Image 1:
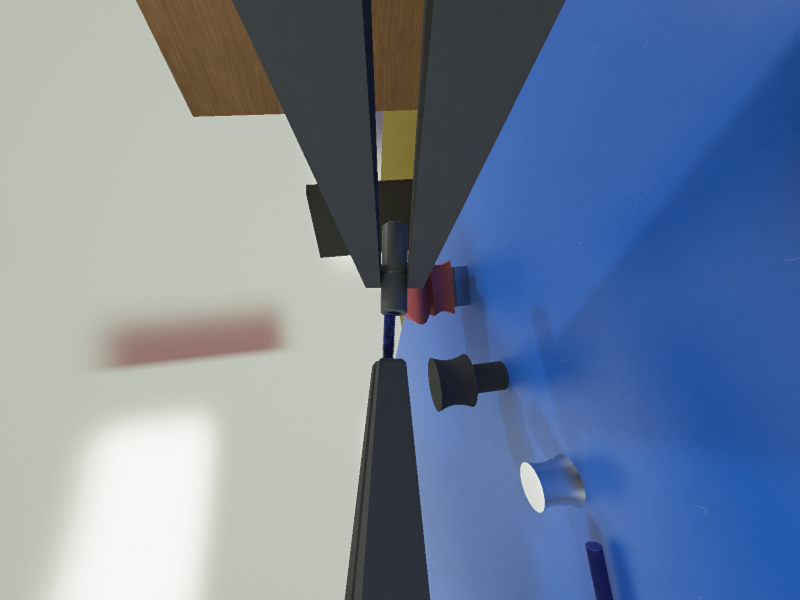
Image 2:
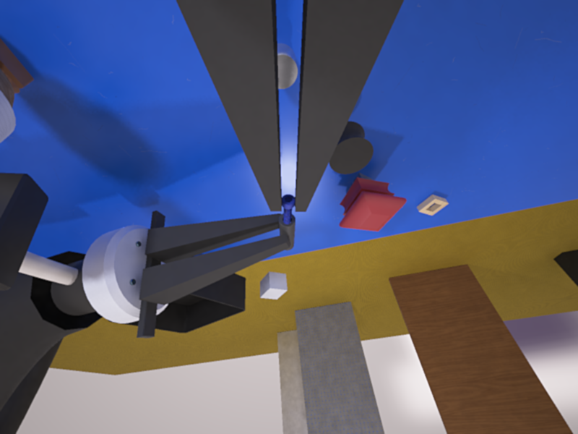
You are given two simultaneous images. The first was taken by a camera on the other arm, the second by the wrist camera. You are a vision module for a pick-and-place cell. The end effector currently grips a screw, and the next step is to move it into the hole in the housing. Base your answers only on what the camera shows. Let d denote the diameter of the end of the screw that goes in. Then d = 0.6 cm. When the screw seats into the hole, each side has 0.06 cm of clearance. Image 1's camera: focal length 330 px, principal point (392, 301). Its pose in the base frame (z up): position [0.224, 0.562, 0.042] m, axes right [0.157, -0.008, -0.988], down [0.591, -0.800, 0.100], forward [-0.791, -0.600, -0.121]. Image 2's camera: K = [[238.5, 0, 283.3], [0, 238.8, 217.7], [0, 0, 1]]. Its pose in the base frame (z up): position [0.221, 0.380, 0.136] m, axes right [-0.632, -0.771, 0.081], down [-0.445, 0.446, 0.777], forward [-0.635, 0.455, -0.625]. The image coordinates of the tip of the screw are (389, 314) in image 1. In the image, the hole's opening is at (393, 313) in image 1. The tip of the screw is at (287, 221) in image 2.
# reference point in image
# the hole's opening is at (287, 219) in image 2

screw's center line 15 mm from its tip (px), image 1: (388, 345)
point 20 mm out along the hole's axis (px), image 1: (393, 355)
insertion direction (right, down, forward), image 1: [0.01, -0.96, 0.27]
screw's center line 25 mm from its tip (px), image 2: (288, 203)
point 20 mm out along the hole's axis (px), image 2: (287, 205)
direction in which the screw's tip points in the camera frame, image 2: [-0.01, 0.49, 0.87]
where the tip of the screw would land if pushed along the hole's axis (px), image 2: (287, 221)
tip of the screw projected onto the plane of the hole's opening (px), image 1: (389, 313)
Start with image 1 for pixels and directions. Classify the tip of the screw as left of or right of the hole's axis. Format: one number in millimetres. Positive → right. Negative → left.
-2
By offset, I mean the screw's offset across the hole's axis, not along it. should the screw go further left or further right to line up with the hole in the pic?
further right
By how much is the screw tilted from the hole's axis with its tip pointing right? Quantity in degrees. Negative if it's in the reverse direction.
2
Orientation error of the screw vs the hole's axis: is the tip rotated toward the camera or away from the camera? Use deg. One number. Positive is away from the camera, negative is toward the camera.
-1
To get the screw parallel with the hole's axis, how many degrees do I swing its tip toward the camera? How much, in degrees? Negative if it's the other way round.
-1
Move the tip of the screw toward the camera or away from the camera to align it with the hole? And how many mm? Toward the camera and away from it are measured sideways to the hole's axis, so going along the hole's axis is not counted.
0 mm
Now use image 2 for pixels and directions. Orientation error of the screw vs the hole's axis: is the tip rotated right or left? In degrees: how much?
left, 2°
